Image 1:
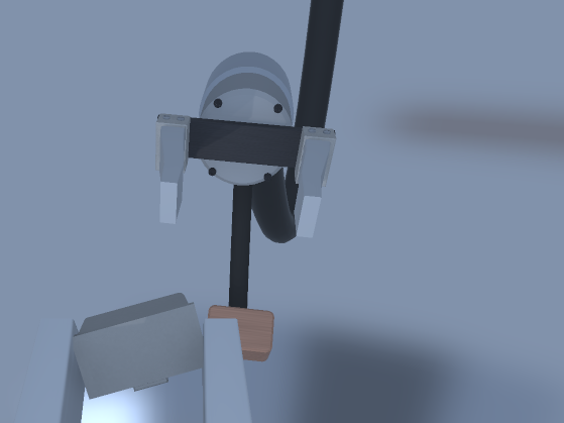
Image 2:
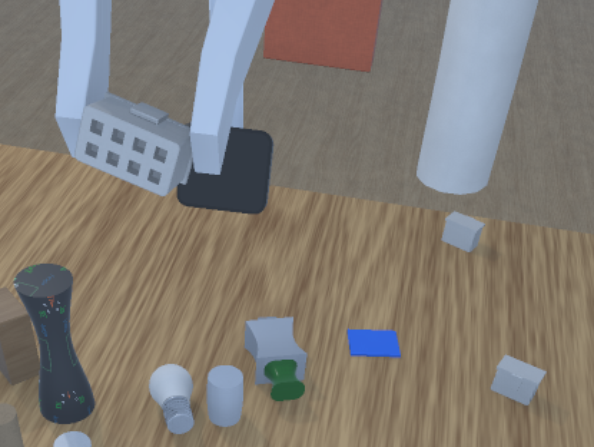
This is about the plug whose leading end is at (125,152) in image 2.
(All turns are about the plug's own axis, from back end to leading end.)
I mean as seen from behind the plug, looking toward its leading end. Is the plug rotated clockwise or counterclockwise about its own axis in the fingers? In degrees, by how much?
15° counterclockwise
